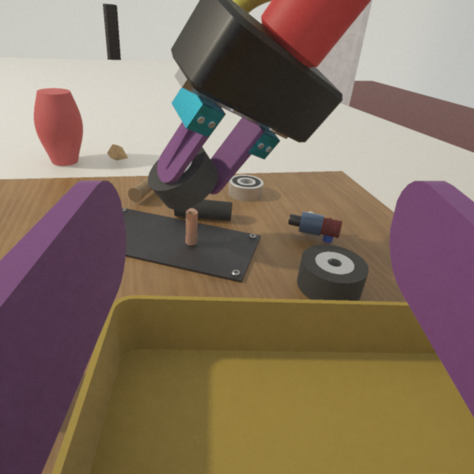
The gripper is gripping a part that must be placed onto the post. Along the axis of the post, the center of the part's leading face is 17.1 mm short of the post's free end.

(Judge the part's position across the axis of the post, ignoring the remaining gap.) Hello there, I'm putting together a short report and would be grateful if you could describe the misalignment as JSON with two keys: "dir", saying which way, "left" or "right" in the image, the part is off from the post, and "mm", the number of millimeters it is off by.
{"dir": "left", "mm": 1.1}
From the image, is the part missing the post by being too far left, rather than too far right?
Yes
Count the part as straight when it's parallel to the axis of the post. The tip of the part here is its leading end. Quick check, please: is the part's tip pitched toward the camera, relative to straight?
No
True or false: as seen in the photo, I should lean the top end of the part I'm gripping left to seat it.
False
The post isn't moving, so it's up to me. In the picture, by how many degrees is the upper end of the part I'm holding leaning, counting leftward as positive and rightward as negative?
30.3°
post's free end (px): (191, 209)
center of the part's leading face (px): (190, 186)
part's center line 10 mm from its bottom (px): (183, 176)
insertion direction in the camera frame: [-0.08, 0.85, 0.52]
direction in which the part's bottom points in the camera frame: [0.41, 0.58, 0.70]
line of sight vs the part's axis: 55.6°
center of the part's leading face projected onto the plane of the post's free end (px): (190, 208)
